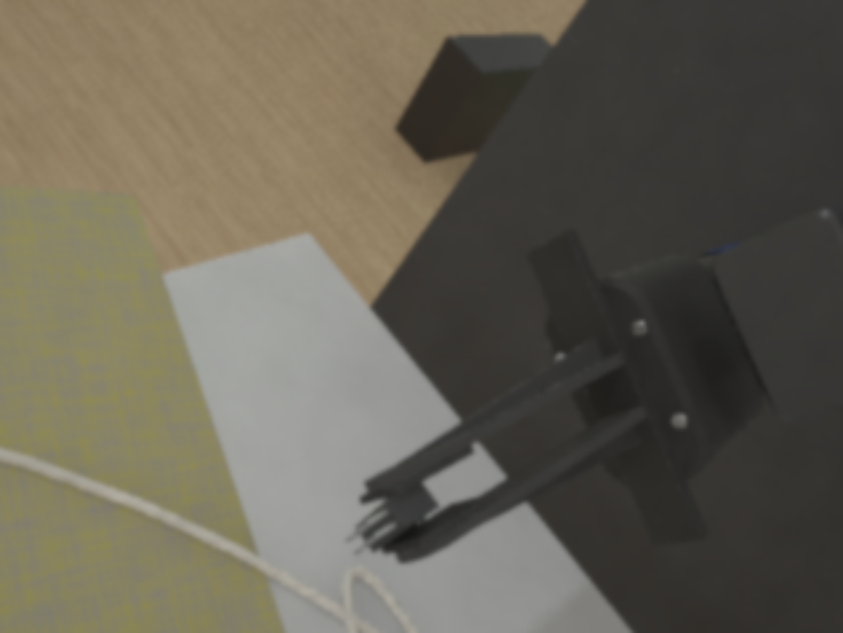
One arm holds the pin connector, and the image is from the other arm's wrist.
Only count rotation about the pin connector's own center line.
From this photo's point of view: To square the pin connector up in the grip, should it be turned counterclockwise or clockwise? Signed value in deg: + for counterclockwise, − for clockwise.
-16

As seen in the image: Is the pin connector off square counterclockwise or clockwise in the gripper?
Counterclockwise
